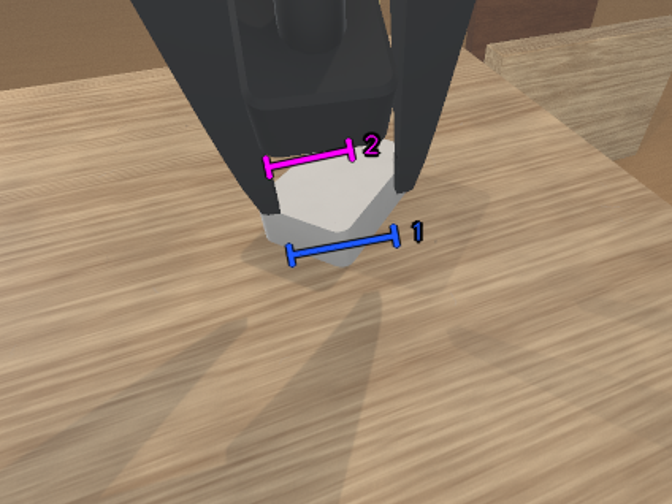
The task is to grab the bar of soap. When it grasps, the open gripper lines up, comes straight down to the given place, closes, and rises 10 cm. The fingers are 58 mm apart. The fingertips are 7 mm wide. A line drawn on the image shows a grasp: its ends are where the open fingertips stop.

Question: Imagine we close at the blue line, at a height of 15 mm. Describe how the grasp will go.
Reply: A finger catches its edge, and pushes it aside.
